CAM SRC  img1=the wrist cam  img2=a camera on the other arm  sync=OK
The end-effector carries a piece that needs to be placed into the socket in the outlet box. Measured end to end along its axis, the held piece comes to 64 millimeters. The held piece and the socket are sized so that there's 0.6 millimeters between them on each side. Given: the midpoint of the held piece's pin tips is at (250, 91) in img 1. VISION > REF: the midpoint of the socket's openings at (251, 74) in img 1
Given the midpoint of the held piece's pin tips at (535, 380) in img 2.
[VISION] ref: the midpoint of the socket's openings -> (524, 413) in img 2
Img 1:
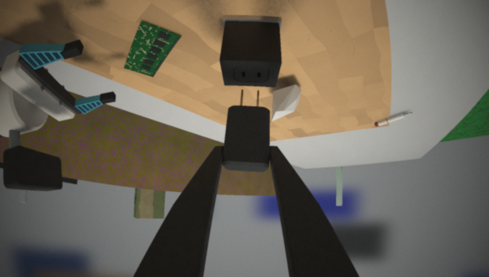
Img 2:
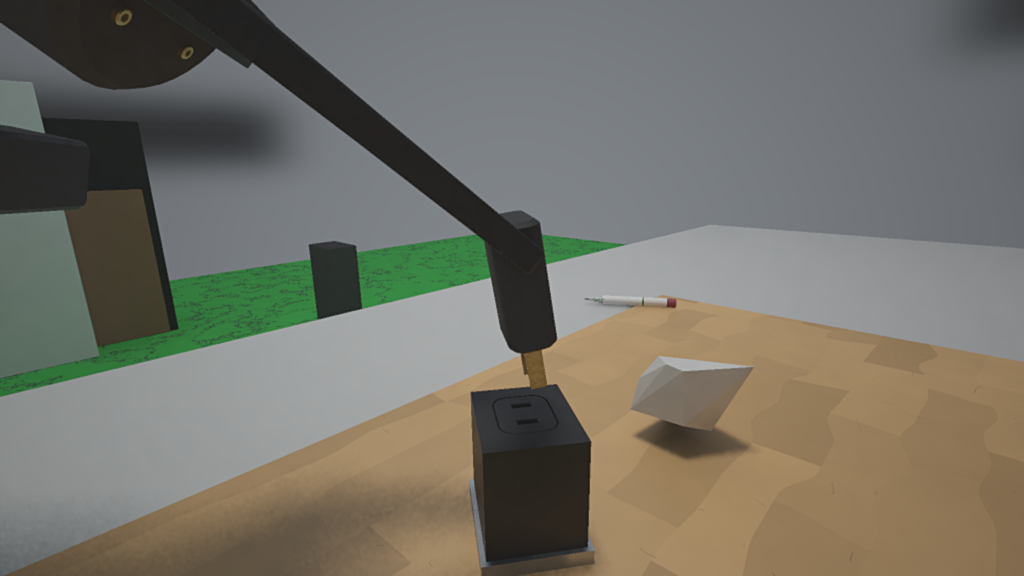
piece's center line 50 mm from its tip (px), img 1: (246, 149)
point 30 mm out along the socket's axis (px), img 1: (249, 107)
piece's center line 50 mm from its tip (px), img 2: (514, 255)
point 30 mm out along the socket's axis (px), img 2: (523, 341)
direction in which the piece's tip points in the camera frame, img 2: [0.16, 0.94, 0.29]
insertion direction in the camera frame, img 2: [0.01, 0.97, 0.25]
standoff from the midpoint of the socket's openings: 13.8 mm
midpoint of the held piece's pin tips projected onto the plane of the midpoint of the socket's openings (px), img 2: (535, 412)
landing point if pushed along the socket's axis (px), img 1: (250, 77)

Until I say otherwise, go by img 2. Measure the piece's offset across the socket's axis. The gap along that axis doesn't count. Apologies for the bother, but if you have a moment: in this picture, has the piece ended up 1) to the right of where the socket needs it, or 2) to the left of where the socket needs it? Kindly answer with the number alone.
1

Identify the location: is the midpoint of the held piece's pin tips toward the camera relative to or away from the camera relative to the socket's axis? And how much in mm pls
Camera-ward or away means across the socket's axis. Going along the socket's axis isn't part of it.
away, 0.8 mm

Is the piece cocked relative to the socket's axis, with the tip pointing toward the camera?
no

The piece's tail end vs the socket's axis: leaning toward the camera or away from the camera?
toward

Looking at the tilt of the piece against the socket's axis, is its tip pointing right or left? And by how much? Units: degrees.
right, 9°

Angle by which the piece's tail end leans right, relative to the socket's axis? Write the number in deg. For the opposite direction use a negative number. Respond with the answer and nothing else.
-9

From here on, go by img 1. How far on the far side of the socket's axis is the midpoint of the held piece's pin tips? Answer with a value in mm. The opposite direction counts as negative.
4.5
